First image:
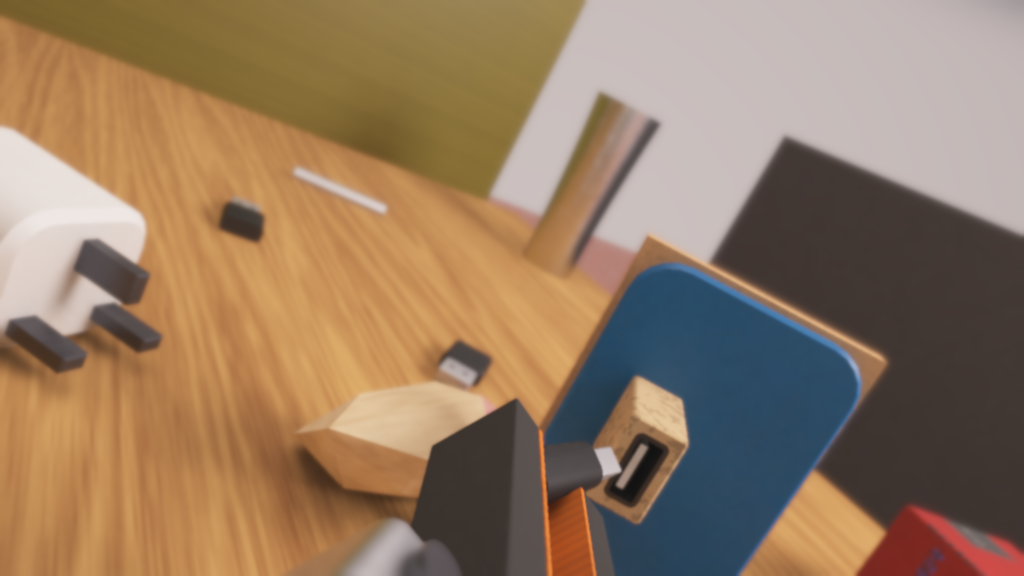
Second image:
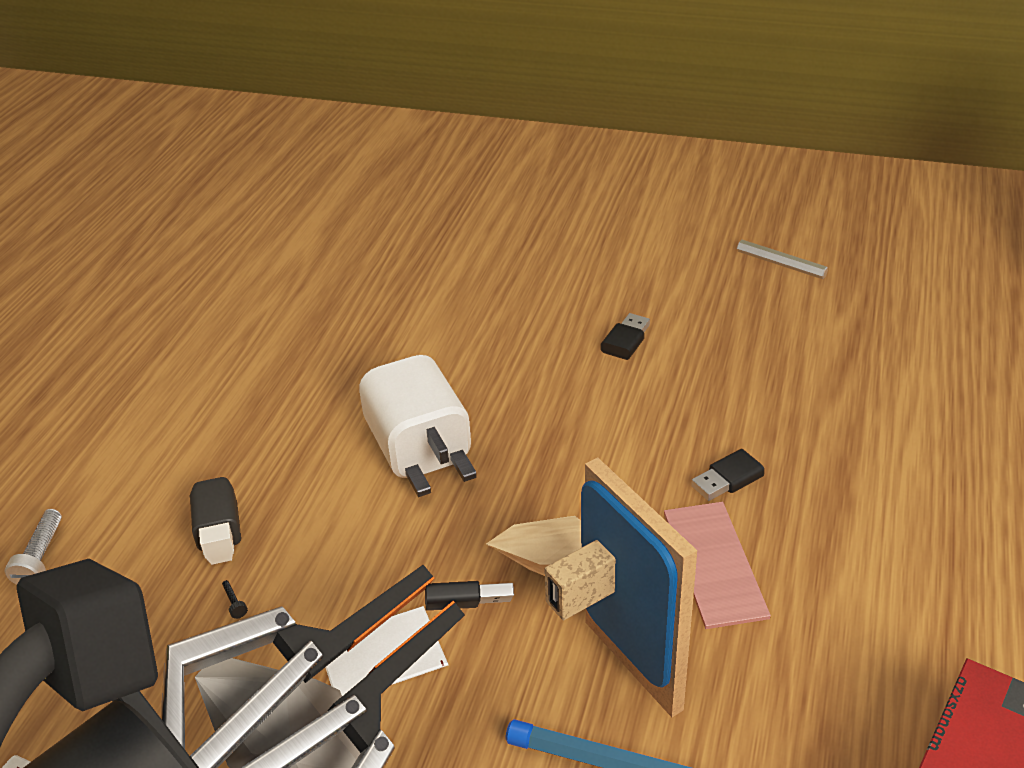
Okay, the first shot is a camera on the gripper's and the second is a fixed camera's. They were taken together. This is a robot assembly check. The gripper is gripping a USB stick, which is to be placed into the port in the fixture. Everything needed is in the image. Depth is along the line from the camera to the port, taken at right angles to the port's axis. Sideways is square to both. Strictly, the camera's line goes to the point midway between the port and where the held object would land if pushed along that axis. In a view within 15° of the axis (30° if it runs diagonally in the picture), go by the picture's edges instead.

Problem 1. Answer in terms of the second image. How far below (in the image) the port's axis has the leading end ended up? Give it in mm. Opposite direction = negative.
-8

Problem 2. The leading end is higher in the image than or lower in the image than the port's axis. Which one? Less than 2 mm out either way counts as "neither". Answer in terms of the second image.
Higher

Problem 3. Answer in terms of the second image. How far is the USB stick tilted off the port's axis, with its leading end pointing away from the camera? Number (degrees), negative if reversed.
-11.5

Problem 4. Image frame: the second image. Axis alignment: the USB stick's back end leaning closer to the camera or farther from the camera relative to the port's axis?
Farther

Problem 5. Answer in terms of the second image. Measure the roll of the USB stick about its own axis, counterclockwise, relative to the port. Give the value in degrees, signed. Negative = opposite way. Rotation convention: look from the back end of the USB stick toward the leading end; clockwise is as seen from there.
-30.9

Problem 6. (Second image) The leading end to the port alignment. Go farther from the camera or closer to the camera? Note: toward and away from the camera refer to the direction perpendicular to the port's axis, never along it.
Closer
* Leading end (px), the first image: (586, 472)
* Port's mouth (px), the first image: (636, 470)
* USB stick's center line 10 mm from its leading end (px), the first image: (560, 478)
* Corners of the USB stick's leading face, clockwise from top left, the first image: (553, 473), (610, 446), (622, 471), (563, 498)
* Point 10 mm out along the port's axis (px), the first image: (635, 495)
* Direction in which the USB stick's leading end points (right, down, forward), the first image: [0.50, 0.12, 0.86]
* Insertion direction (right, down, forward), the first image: [0.17, -0.20, 0.97]
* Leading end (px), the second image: (511, 592)
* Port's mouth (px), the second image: (553, 594)
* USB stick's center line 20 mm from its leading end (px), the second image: (456, 595)
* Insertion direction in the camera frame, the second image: [0.83, -0.38, 0.40]
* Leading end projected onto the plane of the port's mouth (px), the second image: (538, 577)
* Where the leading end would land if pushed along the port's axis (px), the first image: (591, 445)
